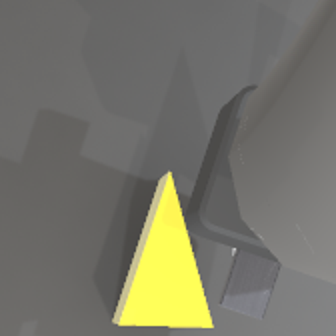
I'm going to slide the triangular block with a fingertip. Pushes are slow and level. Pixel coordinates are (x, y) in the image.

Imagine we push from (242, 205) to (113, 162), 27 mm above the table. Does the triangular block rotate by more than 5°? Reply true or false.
true
